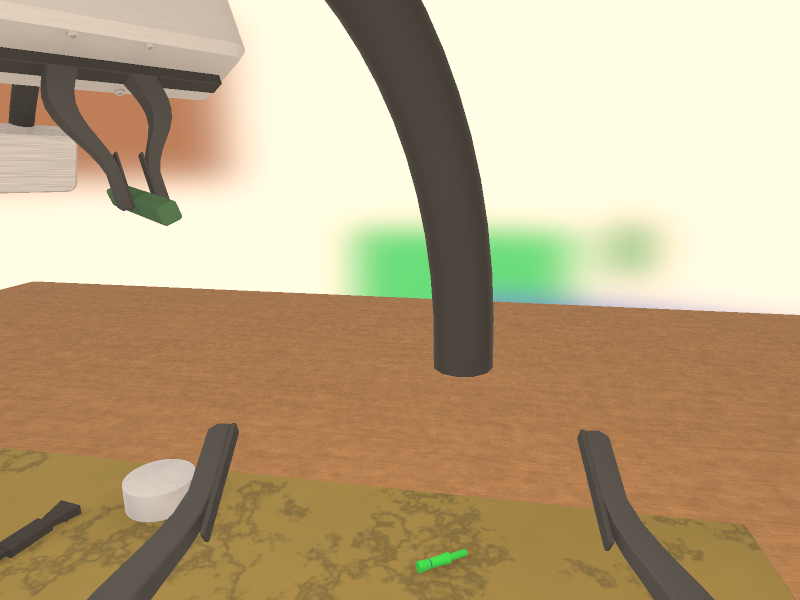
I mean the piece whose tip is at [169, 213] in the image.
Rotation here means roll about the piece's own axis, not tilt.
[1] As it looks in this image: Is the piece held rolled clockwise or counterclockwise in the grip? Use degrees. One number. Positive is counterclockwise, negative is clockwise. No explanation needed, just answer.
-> 22
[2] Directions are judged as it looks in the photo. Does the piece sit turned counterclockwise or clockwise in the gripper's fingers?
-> counterclockwise
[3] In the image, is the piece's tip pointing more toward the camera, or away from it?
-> toward
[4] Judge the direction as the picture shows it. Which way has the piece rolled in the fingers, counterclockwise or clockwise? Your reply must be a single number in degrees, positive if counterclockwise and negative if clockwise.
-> 22
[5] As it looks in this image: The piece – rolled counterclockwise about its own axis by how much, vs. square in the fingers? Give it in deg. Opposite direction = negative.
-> 22
